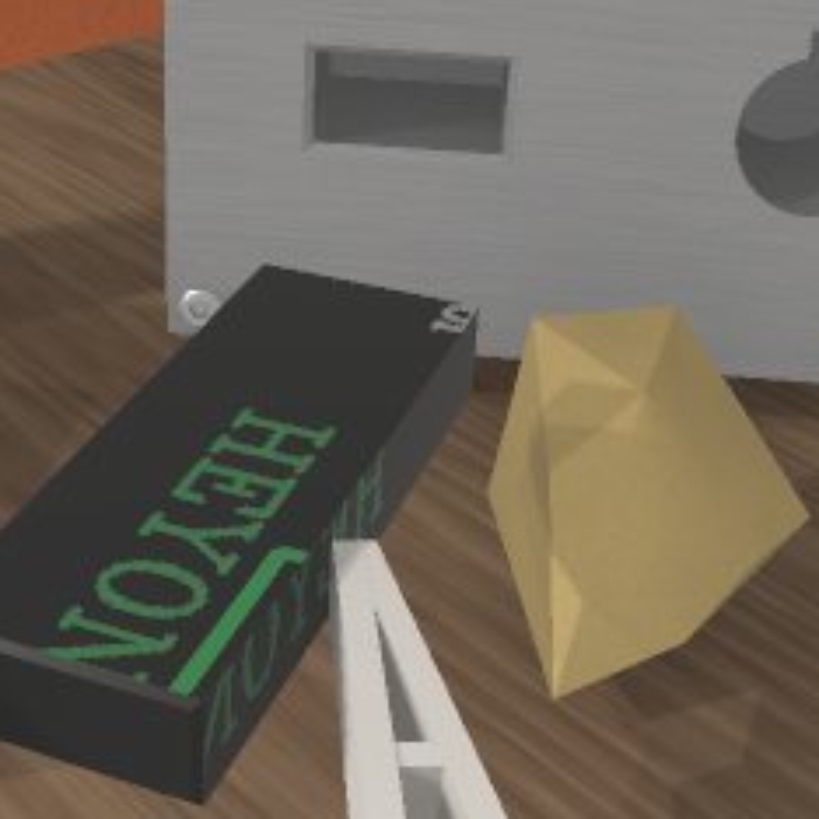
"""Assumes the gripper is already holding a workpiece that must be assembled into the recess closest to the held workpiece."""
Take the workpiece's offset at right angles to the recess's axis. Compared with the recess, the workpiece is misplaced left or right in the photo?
Left
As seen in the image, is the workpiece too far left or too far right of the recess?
Too far left
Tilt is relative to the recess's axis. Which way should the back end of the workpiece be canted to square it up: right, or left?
It should be canted right.
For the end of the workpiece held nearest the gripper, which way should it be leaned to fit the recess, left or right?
right
